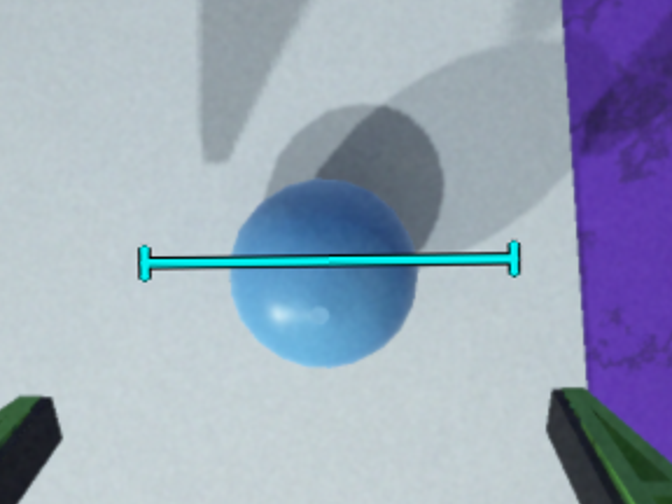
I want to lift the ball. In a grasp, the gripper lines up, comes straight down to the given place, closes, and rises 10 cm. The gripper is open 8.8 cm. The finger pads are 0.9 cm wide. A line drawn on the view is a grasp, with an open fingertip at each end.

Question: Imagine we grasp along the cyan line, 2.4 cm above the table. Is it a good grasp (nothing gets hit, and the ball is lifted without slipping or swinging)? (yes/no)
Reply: yes
